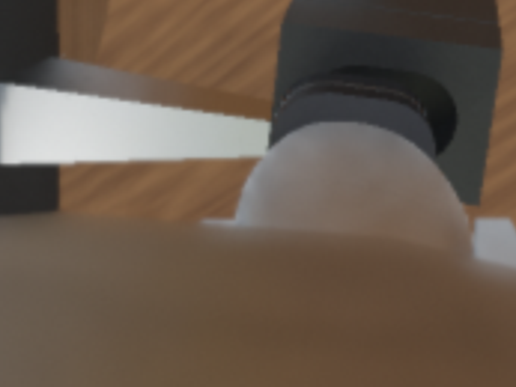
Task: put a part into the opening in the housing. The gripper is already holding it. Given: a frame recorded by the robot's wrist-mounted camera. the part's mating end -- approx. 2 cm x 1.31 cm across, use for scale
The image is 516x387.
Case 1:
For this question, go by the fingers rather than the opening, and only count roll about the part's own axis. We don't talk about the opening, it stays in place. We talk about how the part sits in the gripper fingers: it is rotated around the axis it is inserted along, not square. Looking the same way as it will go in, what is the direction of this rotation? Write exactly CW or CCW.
CW

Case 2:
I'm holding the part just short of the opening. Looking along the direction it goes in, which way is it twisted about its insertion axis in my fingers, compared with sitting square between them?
Clockwise

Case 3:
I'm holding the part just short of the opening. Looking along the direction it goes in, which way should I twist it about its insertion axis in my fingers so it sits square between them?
Counterclockwise

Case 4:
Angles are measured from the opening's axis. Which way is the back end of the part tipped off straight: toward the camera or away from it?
The back end is tipped toward the camera.

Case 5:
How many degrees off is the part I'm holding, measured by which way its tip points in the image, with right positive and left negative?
-4°

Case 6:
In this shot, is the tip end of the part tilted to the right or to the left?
It's tilted to the left.

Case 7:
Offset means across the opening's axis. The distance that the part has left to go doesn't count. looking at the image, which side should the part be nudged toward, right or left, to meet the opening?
right

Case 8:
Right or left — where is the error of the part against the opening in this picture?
Left

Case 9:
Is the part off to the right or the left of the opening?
It's off to the left.
